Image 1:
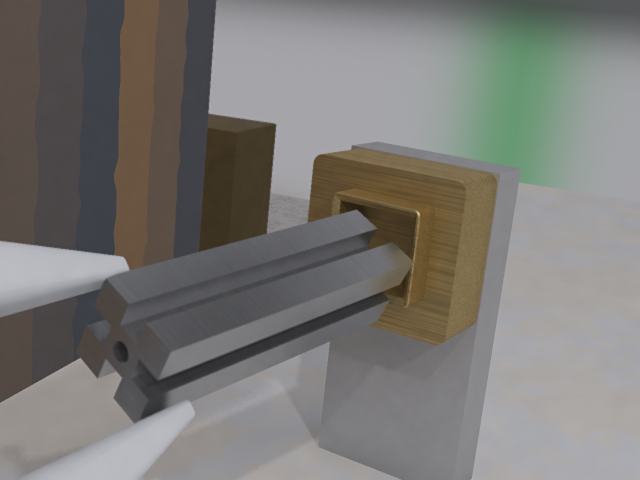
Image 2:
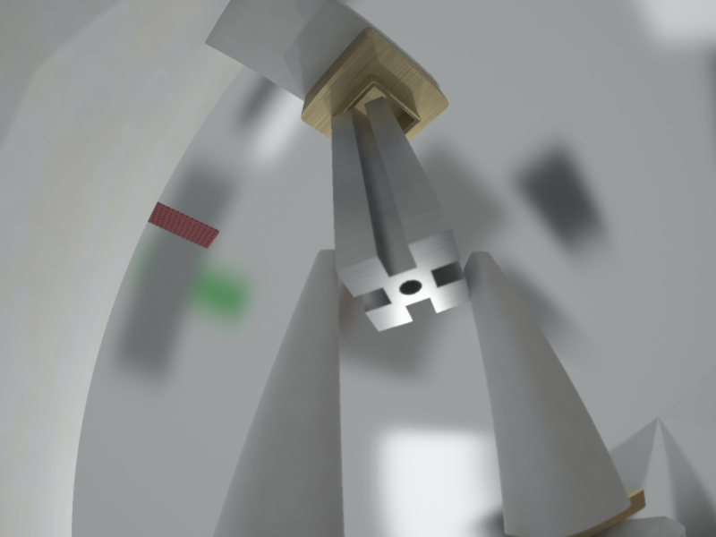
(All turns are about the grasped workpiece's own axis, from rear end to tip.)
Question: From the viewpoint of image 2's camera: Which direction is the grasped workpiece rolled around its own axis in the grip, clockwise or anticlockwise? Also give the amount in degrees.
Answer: Anticlockwise, 27°
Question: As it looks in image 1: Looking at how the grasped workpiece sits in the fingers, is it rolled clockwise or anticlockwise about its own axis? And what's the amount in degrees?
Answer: Anticlockwise, 27°
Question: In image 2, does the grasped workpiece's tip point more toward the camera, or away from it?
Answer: Away
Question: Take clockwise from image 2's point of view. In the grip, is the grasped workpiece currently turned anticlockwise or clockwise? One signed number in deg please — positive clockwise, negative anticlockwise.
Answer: -27
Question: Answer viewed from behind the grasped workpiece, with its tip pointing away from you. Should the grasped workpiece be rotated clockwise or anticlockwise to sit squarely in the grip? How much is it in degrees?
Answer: Clockwise, 27°
